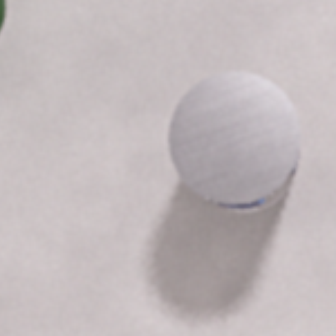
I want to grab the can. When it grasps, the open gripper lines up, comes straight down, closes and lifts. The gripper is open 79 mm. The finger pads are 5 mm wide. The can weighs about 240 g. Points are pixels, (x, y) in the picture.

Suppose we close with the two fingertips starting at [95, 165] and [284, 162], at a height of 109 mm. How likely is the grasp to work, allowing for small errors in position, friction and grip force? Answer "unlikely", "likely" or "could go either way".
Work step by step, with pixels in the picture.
Way in: a finger hits the can at [291, 164].
Answer: unlikely
